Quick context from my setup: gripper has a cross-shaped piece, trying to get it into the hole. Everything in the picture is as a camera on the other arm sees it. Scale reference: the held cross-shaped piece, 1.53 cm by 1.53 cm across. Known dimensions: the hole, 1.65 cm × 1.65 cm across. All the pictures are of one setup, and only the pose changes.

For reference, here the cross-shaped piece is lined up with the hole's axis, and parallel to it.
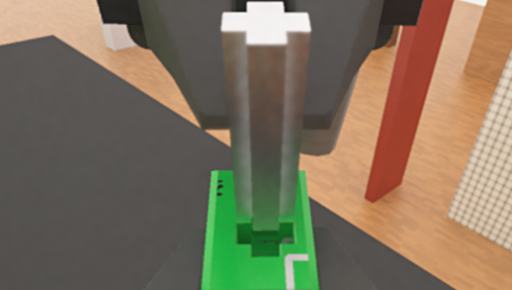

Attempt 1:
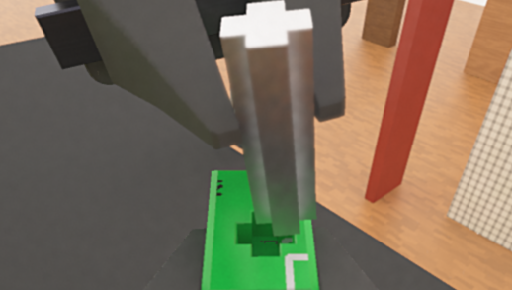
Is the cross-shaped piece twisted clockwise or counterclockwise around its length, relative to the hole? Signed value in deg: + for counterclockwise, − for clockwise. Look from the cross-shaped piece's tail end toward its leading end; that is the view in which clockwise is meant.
-0.6
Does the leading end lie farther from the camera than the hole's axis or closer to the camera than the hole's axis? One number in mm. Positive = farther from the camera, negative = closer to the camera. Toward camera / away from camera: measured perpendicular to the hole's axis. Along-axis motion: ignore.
-2
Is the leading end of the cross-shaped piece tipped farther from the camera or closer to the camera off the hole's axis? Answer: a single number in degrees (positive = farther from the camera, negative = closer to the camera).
+0.6
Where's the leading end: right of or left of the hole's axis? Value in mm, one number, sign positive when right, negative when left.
+5
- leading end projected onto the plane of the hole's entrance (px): (284,239)
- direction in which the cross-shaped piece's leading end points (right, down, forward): [0.09, 0.63, 0.77]

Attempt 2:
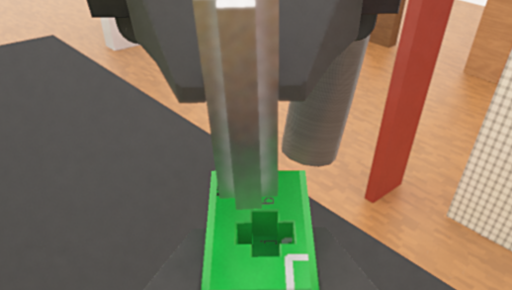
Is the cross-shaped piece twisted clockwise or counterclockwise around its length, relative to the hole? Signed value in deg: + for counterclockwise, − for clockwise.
+1.5
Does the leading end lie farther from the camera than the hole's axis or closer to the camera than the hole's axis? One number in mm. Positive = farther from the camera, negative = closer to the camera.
+5
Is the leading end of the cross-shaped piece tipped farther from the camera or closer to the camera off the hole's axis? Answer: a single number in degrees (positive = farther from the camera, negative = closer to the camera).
-2.5
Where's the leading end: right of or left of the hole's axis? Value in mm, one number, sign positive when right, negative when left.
-4
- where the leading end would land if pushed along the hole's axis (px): (249,220)
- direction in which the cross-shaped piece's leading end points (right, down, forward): [0.00, 0.67, 0.74]

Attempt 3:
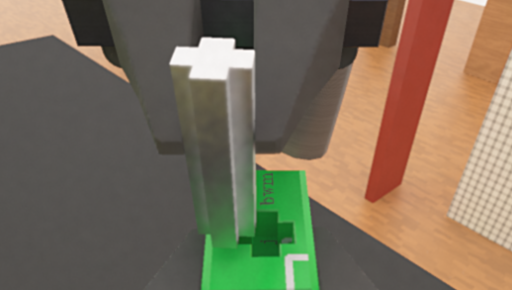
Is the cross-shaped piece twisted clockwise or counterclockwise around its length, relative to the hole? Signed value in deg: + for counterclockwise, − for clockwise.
-4.2
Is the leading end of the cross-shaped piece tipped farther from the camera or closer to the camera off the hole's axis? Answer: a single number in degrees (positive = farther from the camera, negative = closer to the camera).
-1.6
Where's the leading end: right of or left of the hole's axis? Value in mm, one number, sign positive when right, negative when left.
-10
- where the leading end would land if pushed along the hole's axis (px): (228,232)
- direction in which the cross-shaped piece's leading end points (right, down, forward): [-0.03, 0.66, 0.75]

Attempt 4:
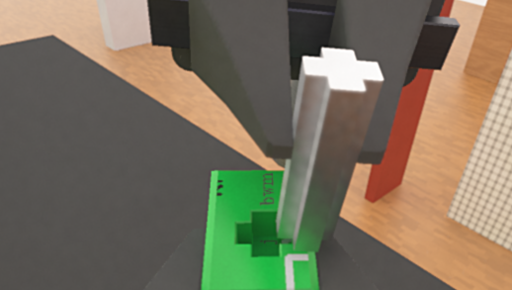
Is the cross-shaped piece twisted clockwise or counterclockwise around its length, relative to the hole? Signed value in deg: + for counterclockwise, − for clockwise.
0.0
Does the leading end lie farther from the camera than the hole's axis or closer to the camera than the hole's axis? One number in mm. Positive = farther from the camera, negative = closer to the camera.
+1
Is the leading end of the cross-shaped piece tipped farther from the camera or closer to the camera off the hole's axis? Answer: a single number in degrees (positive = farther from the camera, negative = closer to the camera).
-2.1
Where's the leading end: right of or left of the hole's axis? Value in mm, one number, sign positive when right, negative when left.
+11
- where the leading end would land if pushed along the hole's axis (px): (303,232)
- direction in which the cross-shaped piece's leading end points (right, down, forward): [-0.11, 0.66, 0.75]

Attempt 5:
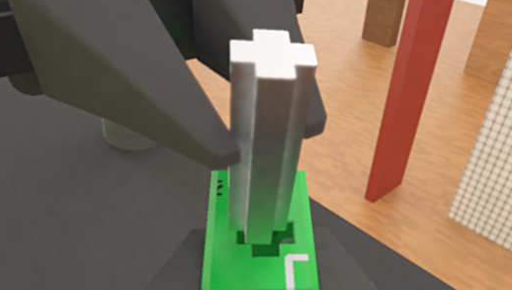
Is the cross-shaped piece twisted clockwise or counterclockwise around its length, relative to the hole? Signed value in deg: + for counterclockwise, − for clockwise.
+2.2
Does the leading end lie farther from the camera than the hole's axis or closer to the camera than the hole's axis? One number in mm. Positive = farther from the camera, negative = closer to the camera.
-1
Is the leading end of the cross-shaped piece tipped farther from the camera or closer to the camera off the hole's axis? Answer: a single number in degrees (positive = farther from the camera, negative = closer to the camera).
+1.8
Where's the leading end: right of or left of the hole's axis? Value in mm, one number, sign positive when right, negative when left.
-2
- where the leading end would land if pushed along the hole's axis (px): (256,234)
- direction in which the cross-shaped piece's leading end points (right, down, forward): [-0.10, 0.61, 0.79]

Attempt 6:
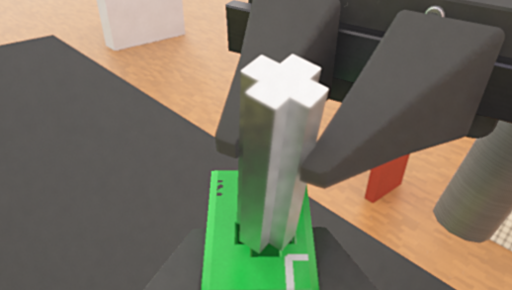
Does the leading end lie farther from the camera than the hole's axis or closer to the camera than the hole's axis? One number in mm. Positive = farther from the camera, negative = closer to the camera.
0
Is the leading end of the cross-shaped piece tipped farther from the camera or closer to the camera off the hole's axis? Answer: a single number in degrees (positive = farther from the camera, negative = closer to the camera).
+5.0
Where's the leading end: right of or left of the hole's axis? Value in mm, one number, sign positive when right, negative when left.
0
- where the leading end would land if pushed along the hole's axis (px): (265,233)
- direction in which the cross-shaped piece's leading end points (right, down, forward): [-0.09, 0.57, 0.82]

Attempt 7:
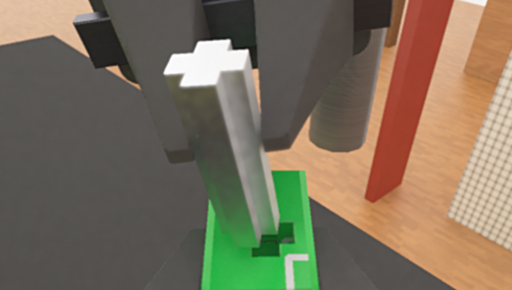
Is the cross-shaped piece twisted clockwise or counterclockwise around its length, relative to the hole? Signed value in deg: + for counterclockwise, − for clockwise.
-8.0
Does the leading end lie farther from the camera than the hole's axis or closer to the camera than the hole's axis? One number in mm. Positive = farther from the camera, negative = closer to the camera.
0
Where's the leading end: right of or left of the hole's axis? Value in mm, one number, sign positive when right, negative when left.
-4
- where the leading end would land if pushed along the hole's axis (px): (251,231)
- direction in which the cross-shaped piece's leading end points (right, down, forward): [0.13, 0.63, 0.77]
